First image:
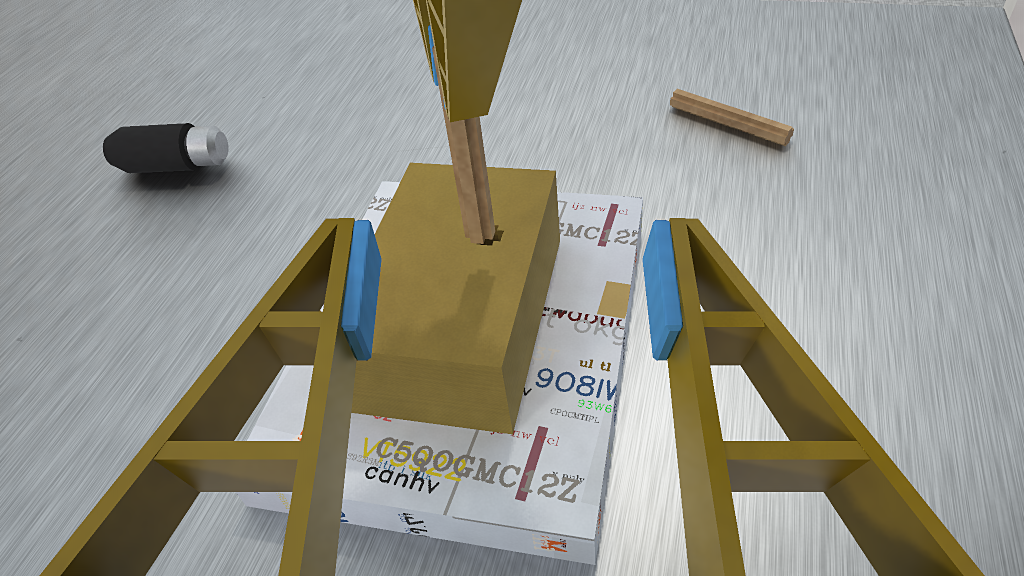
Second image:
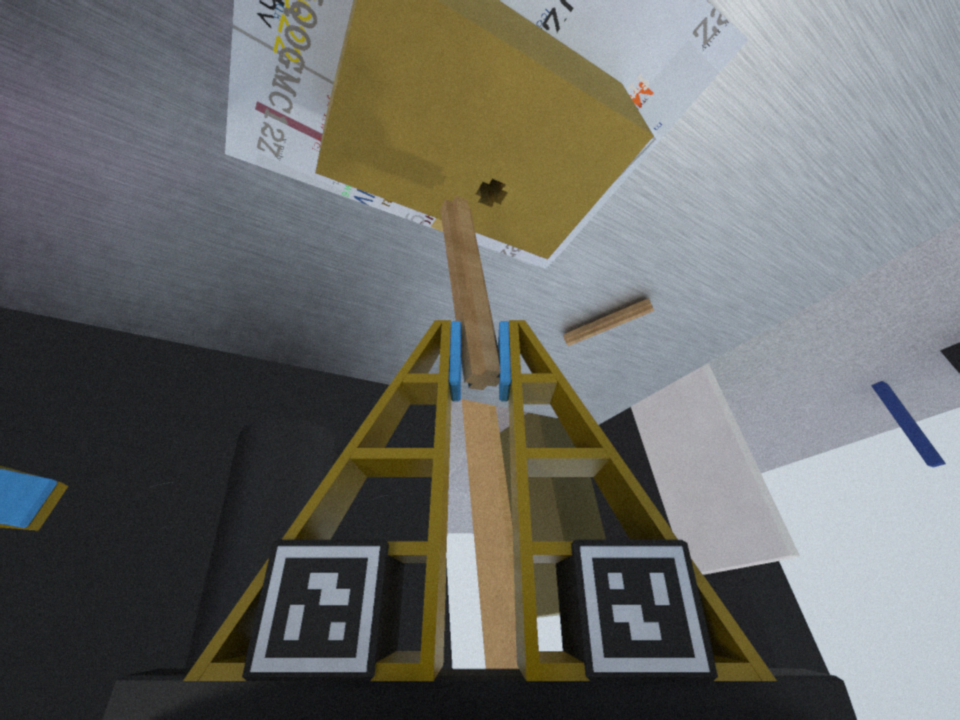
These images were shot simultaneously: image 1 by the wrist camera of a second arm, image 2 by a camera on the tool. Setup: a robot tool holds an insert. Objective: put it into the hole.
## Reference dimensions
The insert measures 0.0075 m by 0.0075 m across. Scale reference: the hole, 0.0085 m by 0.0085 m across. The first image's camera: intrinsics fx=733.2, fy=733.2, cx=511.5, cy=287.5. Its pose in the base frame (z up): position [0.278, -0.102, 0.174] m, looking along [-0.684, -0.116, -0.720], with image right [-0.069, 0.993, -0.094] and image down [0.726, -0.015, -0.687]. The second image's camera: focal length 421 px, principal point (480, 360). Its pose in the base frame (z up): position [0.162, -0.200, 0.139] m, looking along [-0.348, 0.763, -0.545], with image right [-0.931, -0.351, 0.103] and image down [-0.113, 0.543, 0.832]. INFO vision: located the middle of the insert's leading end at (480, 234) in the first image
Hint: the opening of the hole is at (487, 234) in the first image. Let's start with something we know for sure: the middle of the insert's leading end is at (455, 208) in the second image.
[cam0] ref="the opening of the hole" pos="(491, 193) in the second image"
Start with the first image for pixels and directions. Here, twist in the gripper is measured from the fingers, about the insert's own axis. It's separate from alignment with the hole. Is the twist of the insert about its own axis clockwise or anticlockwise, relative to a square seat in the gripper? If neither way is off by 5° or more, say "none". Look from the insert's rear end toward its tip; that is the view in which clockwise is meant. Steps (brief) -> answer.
Across its tip, its midline runs from (466, 233) to (493, 235)
Square in the fingers, that would run from (466, 237) to (493, 230)
So it's rolled about 28° clockwise
Answer: Clockwise
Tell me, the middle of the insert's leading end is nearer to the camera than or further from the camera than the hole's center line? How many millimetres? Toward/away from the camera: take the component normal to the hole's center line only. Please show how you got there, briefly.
The first image: tip at (480, 234), hole at (487, 234)
The second image: tip at (455, 208), hole at (491, 193)
Let g be the gap along the axis, d the offset away from the first image's camera, and s the offset to the right in the first image
s ≈ -2.0 mm
In the first image it looks 0.4 mm out along the axis: 0.75 g + 0.67 d = 0.4
In the second image it looks -10.3 mm across the axis (right is positive): 0.94 d - 0.34 s = -10.3
Solving: g = 11.0 mm, d = -11.7 mm
Answer: Nearer, 11.7 mm
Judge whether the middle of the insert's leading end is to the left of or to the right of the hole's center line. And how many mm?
Left, 2.0 mm
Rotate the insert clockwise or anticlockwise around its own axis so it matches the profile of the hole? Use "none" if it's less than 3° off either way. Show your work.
Across its tip, its midline runs from (466, 233) to (493, 235)
Matched to the hole, that would run from (467, 233) to (493, 235)
So it's rolled about 1° anticlockwise
Answer: none
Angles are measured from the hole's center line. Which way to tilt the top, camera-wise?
Toward the camera.
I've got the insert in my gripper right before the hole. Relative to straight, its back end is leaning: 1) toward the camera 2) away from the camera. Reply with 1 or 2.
2
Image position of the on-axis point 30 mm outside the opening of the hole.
(474, 149)
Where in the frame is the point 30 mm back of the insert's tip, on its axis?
(465, 138)
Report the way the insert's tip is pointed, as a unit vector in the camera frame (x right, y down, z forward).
[0.09, 0.72, 0.69]
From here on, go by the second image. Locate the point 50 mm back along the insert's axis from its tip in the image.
(481, 365)
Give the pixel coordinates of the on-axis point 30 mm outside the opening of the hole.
(505, 266)
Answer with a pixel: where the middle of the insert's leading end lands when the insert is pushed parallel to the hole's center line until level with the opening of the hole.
(452, 184)
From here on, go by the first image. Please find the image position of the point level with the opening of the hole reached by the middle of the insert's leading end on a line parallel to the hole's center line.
(485, 263)
